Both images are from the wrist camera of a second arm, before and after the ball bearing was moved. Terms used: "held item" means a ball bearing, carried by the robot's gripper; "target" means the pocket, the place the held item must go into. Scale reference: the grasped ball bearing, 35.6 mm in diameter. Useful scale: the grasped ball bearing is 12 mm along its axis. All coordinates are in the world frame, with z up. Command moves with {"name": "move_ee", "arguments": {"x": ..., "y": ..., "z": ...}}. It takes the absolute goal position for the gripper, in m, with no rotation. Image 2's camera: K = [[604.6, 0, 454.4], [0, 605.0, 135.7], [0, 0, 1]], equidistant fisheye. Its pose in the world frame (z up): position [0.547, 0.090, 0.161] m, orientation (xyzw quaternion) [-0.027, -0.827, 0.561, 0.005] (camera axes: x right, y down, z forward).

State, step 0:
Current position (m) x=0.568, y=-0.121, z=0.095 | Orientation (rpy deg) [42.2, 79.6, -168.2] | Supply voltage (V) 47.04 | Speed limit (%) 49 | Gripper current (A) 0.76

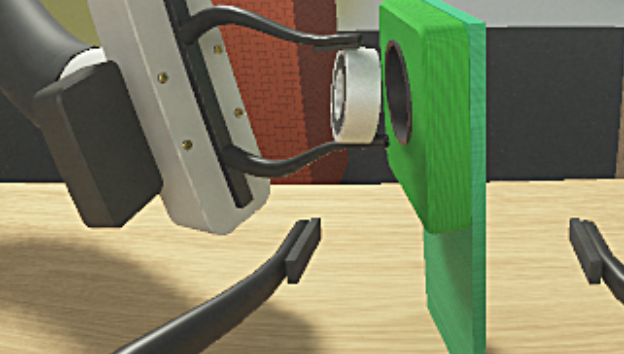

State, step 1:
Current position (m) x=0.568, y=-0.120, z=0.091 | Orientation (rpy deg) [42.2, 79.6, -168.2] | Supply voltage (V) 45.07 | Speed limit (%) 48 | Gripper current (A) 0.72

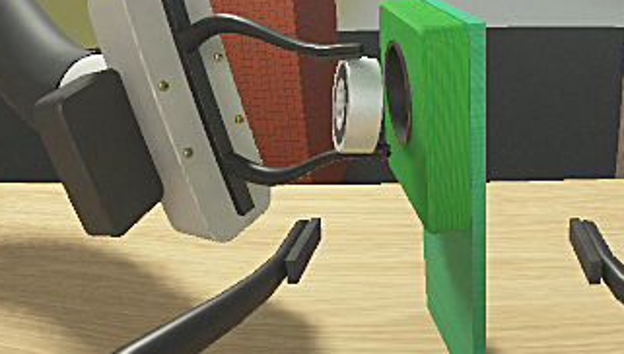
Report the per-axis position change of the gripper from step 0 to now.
x=0.000, y=0.001, z=-0.004
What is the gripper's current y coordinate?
-0.120
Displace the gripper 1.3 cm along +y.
{"name": "move_ee", "arguments": {"x": 0.568, "y": -0.107, "z": 0.091}}
